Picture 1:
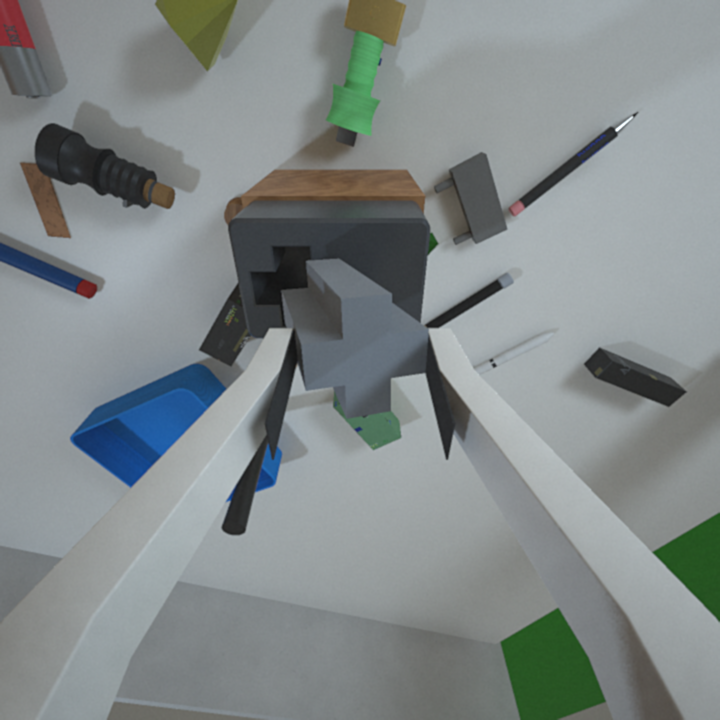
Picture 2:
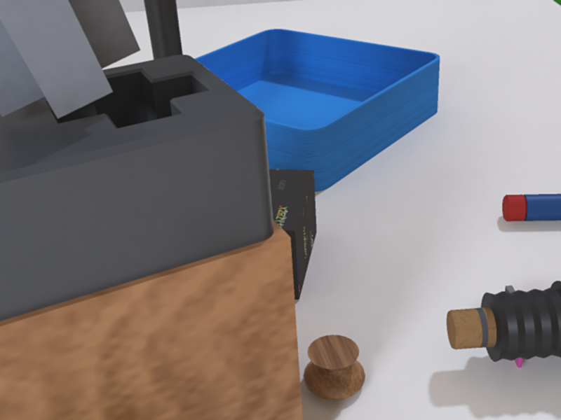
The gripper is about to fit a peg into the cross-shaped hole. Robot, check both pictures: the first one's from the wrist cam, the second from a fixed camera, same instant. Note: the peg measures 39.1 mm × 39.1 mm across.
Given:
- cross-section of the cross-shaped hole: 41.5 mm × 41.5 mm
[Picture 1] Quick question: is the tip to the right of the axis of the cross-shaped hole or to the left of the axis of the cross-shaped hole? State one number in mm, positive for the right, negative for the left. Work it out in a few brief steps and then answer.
Tip at (325, 302), cross-shaped hole at (295, 289)
Gap along the axis ≈ 9.7 mm
Pushed straight in, it lands at (326, 293)
Its miss has a component of 31.7 px to the right
Scale that way ≈ 2.07 px/mm
Offset = 31.7 / 2.07 = 15.3 mm
Final answer: 15.3

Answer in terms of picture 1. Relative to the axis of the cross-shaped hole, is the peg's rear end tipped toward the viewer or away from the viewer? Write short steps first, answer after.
Tip at (325, 302)
50 mm back along its center line: (351, 337)
If it were straight, that would be at (314, 363)
The difference has a component of 30.5 px toward the viewer
At about 2.36 px/mm, that's 30.5 / 2.36 = 12.9 mm
Its rear end leans asin(12.9 / 50) = 15° that way, so its tip points away from the viewer
Final answer: toward

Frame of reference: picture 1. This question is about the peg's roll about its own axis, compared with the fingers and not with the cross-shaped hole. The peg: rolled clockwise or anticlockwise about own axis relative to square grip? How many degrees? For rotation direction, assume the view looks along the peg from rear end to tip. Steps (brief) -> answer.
Across its tip, its midline runs from (283, 306) to (365, 298)
Square in the fingers, that would run from (283, 305) to (365, 299)
So it's rolled about 2° anticlockwise
Final answer: anticlockwise, 2 degrees

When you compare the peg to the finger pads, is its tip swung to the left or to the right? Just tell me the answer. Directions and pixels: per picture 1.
left
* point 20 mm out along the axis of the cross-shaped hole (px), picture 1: (288, 308)
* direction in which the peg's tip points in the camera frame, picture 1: [-0.27, -0.38, 0.89]
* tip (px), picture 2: (65, 70)
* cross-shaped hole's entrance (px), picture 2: (130, 95)
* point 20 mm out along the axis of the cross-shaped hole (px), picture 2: (117, 23)
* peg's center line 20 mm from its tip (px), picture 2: (30, 4)
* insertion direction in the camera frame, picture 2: [0.06, 0.87, 0.50]
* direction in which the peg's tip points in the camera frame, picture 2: [0.22, 0.67, 0.71]
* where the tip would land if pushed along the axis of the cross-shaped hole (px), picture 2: (73, 104)

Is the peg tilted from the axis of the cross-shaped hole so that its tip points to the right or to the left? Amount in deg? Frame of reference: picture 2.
right, 13 degrees

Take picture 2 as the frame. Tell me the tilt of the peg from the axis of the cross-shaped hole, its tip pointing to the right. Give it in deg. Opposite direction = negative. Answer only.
13
